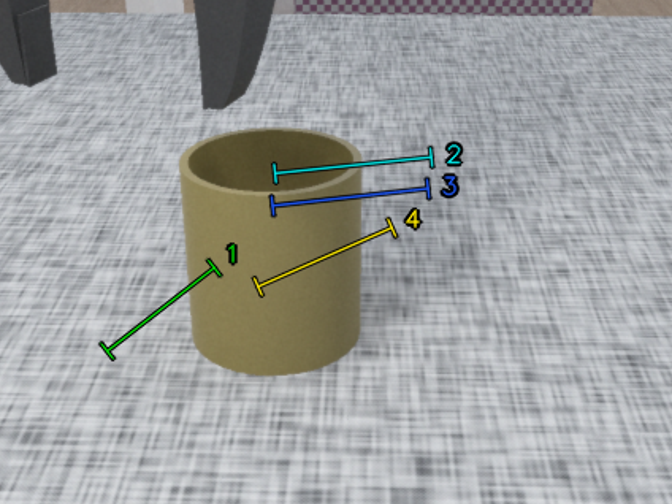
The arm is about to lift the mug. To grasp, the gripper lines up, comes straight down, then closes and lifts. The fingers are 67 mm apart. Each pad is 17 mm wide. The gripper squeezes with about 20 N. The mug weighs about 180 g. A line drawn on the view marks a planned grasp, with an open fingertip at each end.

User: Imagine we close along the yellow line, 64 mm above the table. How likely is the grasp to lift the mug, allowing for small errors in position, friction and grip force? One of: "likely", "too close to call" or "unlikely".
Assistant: unlikely
